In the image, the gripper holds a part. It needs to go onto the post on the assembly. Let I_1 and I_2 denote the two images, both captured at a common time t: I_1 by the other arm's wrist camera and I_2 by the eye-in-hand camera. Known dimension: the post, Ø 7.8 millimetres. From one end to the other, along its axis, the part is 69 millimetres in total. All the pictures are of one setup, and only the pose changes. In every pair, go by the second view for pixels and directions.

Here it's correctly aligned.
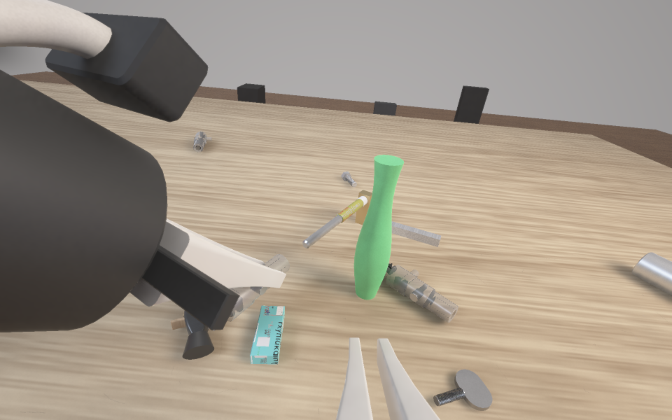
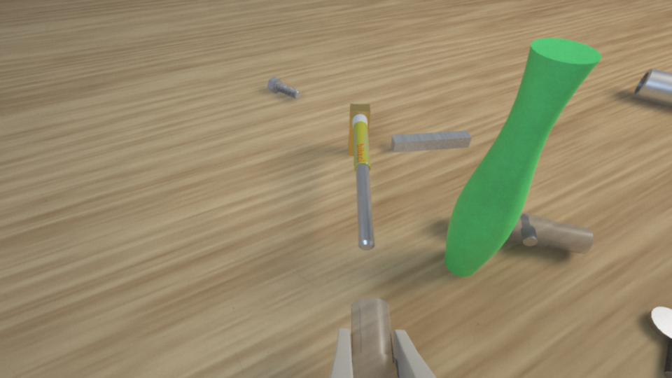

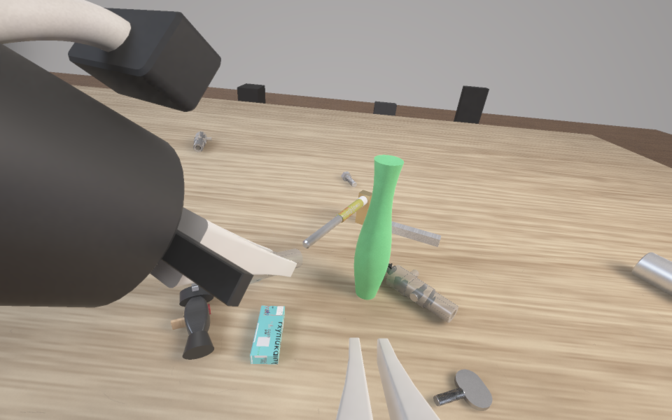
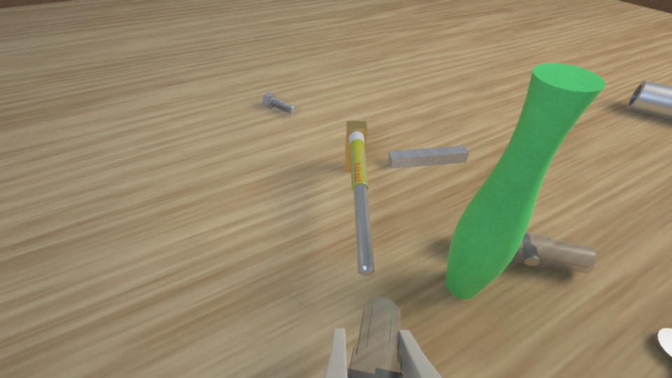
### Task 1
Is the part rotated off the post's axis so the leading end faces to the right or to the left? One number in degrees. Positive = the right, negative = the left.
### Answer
10
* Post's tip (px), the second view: (366, 273)
